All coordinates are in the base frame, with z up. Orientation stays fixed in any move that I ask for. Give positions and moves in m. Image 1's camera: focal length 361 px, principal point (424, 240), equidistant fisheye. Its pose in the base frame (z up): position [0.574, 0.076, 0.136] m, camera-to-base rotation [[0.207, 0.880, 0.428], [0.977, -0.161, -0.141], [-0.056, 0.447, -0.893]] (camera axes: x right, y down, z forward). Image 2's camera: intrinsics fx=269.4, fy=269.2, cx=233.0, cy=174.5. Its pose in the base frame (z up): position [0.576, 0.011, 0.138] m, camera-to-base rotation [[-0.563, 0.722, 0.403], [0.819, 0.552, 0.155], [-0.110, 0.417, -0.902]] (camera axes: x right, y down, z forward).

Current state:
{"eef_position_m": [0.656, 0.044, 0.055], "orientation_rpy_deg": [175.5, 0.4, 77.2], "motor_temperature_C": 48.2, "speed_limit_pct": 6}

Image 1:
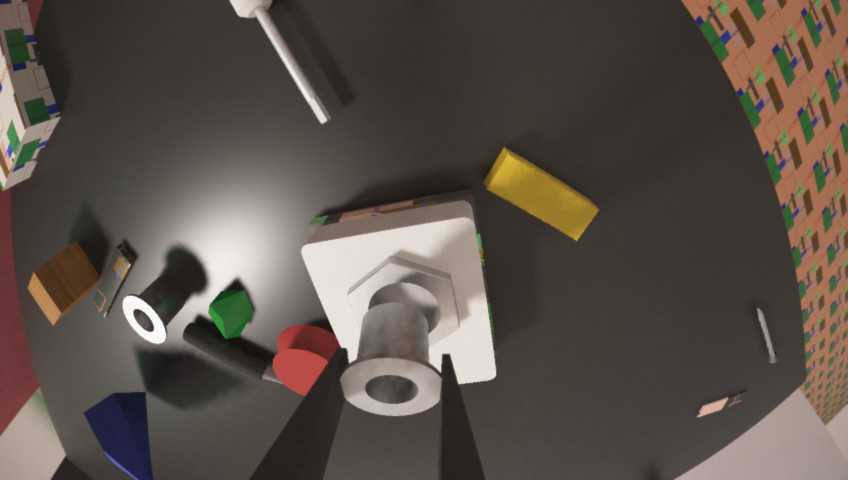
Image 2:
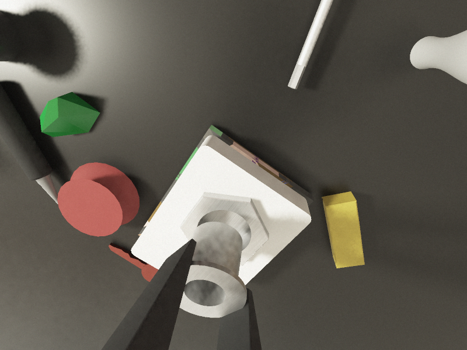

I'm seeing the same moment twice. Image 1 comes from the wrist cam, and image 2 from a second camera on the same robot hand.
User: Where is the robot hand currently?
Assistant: [0.656, 0.044, 0.055]
